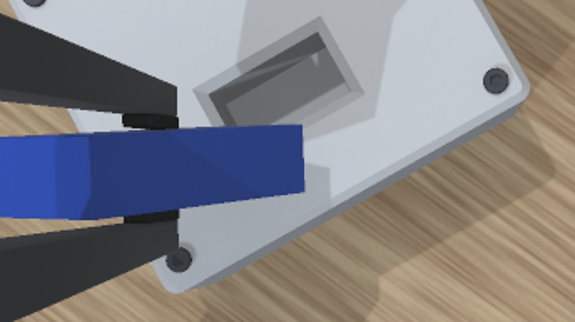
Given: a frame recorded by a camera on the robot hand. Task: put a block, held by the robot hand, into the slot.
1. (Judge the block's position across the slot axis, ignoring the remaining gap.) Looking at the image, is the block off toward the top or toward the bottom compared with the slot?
It's off toward the bottom of the image.
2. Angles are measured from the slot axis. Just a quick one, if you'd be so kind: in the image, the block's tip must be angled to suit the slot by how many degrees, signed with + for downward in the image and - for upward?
+5.7°
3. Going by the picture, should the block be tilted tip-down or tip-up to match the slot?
tip-down
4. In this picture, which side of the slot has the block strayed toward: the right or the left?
It has strayed toward the left.
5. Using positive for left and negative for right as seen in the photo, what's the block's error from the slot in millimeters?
+3 mm
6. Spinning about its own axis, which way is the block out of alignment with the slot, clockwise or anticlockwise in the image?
It's out clockwise.
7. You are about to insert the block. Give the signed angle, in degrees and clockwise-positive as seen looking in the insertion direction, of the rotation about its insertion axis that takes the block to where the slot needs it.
-29.1°
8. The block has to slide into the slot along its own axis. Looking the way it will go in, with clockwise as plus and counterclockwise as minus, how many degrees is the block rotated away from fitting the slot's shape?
+29.1°
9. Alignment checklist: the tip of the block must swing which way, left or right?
left
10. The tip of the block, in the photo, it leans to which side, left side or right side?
right
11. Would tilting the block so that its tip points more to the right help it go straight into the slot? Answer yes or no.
no
